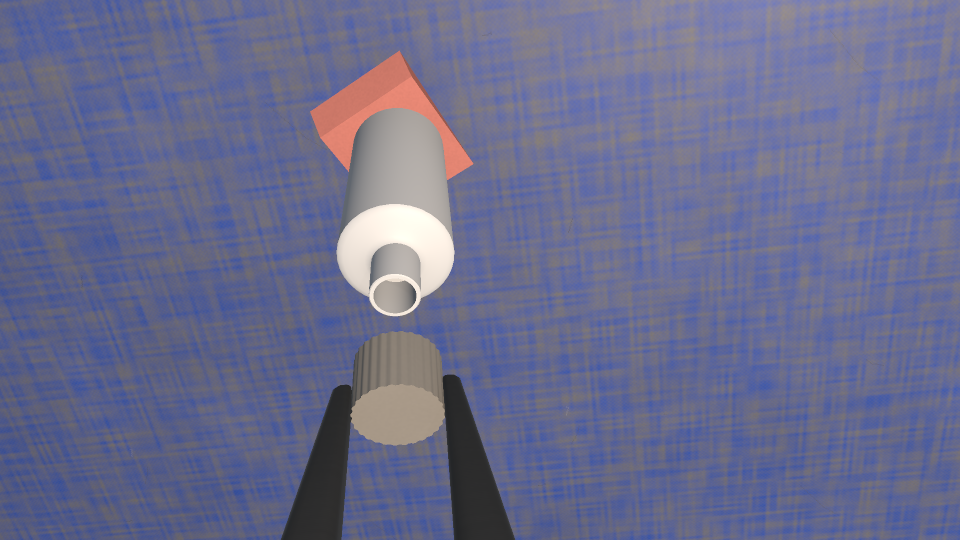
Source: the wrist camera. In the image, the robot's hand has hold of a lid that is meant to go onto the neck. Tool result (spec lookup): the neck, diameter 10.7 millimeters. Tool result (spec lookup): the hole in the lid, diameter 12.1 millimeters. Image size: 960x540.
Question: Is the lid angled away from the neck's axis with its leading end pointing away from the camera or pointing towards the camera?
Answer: towards

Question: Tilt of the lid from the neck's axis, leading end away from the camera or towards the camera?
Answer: towards

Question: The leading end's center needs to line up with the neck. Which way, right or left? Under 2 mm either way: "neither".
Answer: neither

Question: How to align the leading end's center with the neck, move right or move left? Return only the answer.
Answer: left
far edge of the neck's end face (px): (394, 316)
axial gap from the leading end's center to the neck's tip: 14 mm
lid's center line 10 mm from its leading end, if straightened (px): (397, 399)
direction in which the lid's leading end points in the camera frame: [-0.09, -0.63, 0.77]
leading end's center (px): (398, 362)
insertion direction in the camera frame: [-0.09, -0.55, 0.83]
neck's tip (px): (395, 296)
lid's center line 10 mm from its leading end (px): (398, 402)

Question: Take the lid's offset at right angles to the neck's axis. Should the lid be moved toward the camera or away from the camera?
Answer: toward the camera

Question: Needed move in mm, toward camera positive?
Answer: 6 mm
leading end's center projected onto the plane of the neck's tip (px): (398, 319)
